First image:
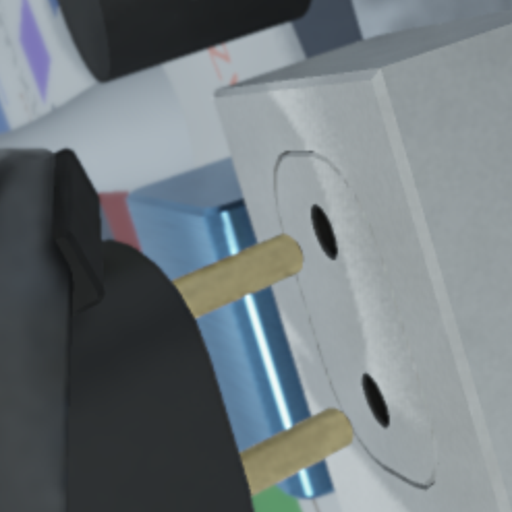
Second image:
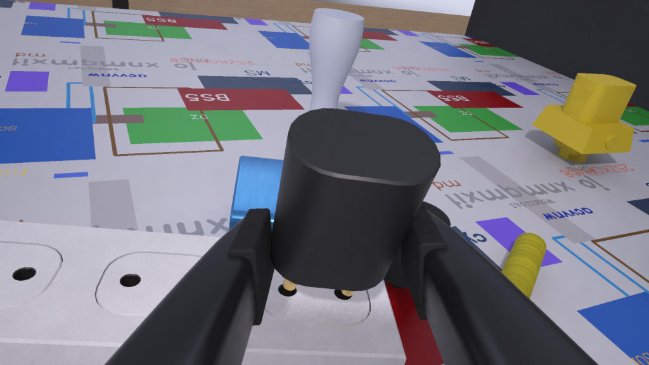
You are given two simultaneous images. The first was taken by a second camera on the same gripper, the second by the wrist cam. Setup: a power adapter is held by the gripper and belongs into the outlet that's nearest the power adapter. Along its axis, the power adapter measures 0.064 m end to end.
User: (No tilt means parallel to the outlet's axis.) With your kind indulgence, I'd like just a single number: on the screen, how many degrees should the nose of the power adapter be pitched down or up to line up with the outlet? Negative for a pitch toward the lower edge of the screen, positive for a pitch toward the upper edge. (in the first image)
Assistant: -4.4°
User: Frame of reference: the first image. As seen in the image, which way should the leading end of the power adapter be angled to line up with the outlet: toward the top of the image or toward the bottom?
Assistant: bottom
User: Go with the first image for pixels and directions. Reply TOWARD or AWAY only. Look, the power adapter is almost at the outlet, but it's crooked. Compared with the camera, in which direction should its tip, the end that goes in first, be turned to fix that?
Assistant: TOWARD
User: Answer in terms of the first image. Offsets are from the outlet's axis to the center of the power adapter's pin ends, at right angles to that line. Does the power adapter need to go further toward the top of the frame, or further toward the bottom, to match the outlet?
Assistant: Further toward the top
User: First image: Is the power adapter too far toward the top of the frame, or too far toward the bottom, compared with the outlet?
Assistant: Too far toward the bottom
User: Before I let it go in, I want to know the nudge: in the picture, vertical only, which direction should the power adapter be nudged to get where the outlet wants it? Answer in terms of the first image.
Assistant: Up
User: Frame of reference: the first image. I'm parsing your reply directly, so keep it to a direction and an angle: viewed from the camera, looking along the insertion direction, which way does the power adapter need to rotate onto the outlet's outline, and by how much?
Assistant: counterclockwise 2.5°
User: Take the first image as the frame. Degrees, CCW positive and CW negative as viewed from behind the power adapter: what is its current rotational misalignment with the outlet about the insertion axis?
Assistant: -2.5°
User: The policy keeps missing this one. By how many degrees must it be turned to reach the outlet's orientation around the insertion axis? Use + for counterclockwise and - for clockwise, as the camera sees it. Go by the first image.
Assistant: 2.5°
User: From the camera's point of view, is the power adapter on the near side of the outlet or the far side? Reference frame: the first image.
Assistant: The near side.
